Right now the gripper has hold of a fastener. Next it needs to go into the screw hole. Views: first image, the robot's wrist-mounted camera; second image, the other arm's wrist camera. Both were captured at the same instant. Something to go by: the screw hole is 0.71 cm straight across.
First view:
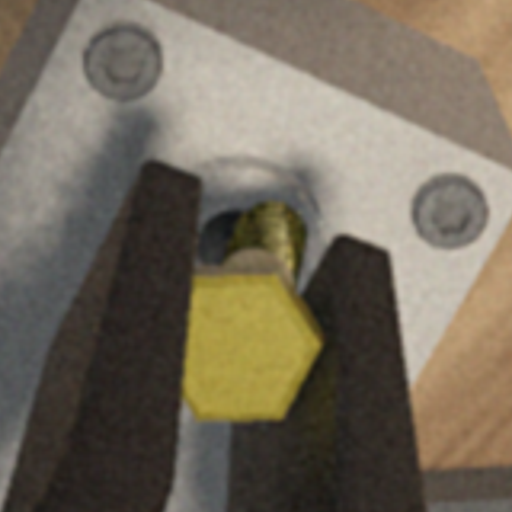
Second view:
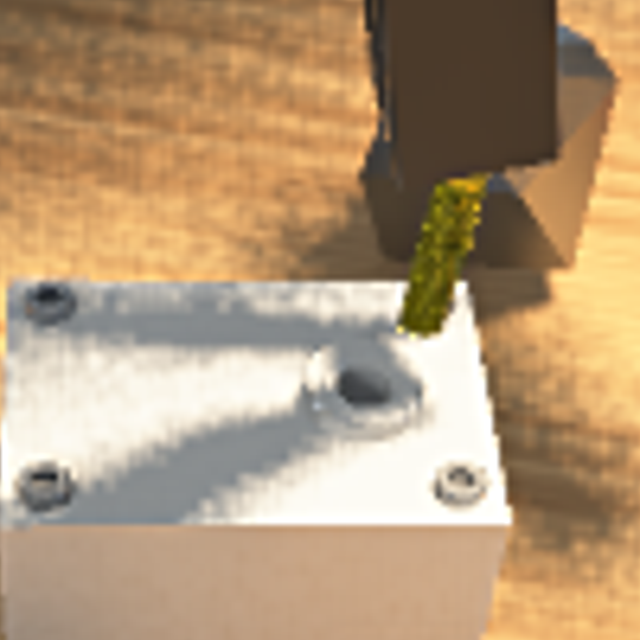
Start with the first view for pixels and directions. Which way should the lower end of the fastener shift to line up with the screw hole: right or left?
left
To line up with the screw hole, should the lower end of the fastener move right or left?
left
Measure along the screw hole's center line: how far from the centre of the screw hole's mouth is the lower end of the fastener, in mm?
9 mm
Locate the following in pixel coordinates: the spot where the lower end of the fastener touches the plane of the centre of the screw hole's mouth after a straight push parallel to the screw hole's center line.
[265, 191]
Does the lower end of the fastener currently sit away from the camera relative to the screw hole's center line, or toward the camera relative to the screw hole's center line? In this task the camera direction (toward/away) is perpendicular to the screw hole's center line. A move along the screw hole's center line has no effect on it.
toward
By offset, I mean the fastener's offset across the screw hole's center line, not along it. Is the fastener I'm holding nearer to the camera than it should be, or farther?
It's nearer than it should be.
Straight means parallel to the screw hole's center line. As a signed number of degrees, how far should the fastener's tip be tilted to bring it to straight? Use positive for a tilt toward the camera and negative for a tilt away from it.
+14°
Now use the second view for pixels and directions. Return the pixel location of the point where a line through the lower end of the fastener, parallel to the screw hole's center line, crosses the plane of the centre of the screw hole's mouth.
[411, 377]
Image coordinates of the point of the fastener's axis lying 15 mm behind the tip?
[450, 217]
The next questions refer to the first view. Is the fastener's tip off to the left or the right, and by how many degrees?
The right, 5°
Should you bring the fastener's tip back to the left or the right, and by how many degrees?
The left, 5°
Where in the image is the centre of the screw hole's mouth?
[237, 251]
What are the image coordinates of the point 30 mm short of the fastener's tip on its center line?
[244, 320]
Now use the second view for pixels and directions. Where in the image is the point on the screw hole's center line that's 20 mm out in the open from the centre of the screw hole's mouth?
[380, 259]
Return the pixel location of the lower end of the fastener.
[420, 325]
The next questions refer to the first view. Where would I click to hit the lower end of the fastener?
[271, 234]
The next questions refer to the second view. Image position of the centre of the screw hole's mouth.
[363, 380]
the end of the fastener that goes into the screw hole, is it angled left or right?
left
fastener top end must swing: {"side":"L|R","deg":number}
{"side":"L","deg":6}
